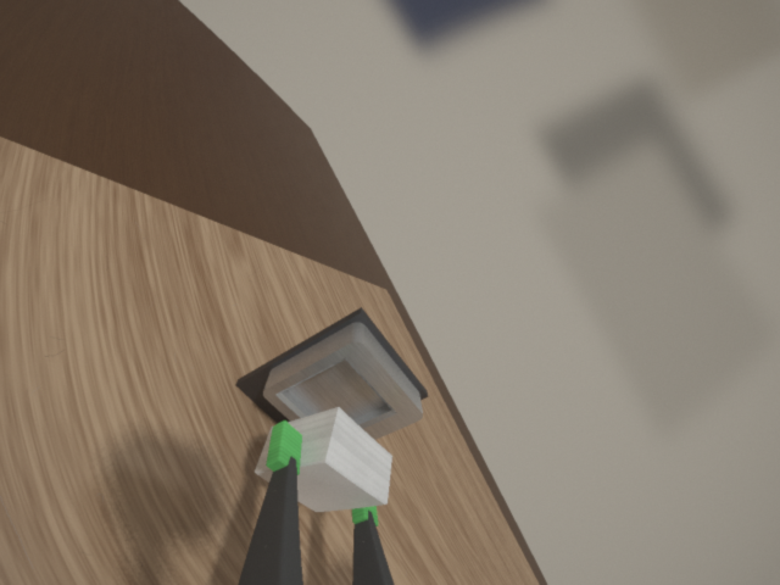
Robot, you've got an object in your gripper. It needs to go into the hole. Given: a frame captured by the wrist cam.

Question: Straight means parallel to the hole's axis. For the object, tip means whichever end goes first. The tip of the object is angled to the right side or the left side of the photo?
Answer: It is angled to the right side.
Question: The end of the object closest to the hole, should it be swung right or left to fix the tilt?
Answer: It should be swung left.
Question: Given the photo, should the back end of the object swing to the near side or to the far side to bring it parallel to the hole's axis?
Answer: near side
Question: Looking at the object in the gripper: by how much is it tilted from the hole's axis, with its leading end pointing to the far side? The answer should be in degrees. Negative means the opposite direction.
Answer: -7
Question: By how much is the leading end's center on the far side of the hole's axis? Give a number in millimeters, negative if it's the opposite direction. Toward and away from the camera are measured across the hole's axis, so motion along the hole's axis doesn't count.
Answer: -1.1
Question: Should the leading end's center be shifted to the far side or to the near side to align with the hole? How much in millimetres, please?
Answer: far side, 1.1 mm
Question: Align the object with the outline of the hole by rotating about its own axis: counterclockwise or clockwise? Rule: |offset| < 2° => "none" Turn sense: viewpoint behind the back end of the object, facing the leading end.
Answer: none
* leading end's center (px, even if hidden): [331, 441]
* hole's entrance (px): [336, 405]
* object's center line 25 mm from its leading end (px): [319, 490]
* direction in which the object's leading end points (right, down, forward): [0.09, -0.53, 0.84]
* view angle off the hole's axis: 46°
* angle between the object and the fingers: 15°
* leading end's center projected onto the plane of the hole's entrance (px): [335, 403]
